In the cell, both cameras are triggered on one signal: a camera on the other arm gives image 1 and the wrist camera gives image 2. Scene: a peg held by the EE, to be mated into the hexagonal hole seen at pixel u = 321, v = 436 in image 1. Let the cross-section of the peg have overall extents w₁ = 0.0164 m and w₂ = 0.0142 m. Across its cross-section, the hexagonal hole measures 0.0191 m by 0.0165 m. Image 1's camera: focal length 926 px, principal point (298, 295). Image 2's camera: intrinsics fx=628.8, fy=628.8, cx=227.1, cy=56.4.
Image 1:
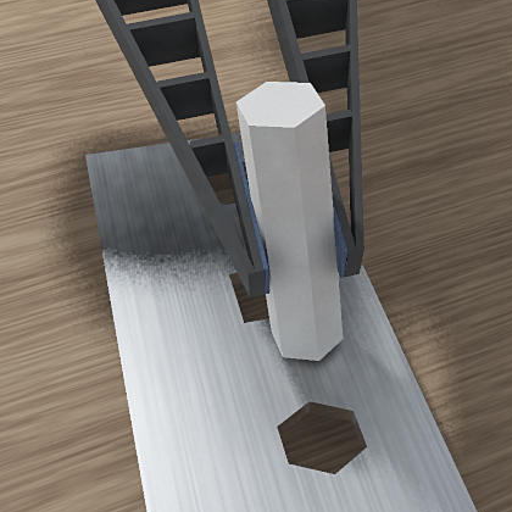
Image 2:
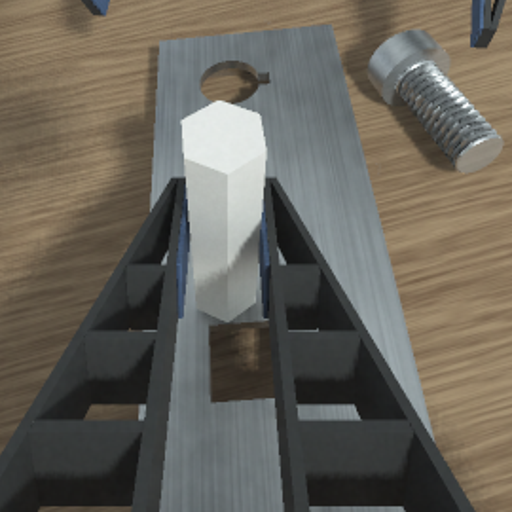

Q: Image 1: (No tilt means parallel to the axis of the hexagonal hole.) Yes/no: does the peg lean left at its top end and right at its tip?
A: yes
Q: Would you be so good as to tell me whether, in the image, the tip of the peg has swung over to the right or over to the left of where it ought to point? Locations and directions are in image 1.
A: It has swung 6° over to the right.
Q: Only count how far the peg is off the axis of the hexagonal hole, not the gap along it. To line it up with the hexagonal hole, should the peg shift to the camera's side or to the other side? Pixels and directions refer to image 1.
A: the camera's side
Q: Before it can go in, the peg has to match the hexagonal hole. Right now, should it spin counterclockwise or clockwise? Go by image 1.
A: clockwise
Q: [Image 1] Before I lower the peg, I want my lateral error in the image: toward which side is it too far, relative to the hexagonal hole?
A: The left.
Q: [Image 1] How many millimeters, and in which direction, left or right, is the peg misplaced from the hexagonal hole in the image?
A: 3.9 mm, left
